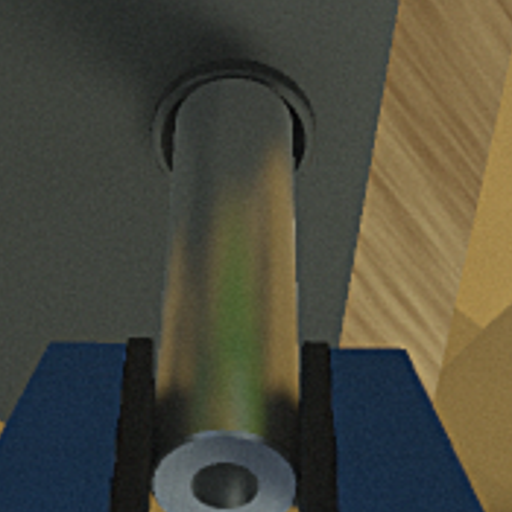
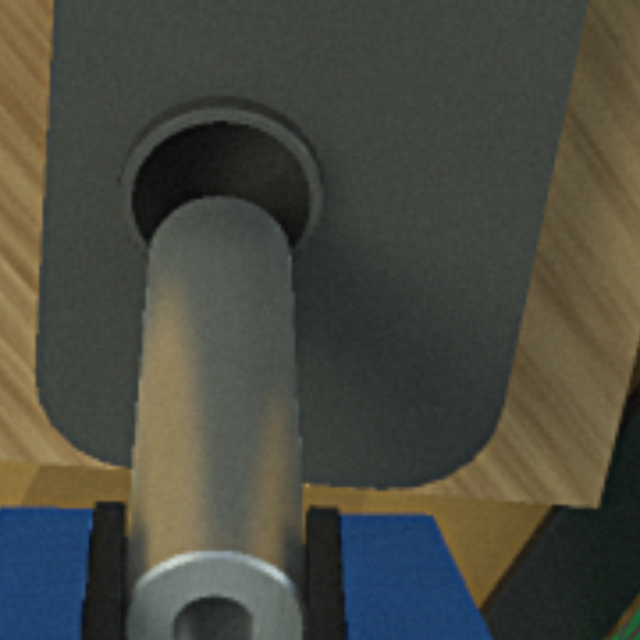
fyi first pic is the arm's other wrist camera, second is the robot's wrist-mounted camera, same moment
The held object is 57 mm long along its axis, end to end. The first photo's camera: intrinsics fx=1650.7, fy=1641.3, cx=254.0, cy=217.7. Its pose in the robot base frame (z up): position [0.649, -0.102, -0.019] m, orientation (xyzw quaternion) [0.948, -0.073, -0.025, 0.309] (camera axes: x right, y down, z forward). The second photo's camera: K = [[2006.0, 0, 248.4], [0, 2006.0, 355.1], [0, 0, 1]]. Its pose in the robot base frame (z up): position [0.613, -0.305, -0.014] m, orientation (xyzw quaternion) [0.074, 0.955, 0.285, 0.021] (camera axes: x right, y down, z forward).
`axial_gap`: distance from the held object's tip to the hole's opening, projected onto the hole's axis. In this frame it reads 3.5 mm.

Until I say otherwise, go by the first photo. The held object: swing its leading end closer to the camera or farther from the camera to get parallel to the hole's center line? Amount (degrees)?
2° farther
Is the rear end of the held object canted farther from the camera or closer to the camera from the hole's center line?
Farther
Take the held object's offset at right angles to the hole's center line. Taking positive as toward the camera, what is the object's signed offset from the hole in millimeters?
+4 mm
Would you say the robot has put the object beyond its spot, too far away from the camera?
No
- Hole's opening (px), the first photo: x=233, y=142
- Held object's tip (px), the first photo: x=233, y=127
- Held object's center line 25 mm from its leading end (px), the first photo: x=230, y=261
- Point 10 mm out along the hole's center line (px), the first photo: x=232, y=189
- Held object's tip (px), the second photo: x=219, y=259
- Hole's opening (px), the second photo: x=221, y=202
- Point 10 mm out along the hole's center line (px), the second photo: x=220, y=253
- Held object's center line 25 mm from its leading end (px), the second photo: x=217, y=395
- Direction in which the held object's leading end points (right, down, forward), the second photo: [-0.01, -0.52, 0.86]
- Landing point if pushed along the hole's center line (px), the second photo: x=220, y=242
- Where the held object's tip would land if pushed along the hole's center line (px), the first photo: x=234, y=111
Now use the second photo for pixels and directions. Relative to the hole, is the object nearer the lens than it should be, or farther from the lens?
Farther
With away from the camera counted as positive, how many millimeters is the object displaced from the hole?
4 mm
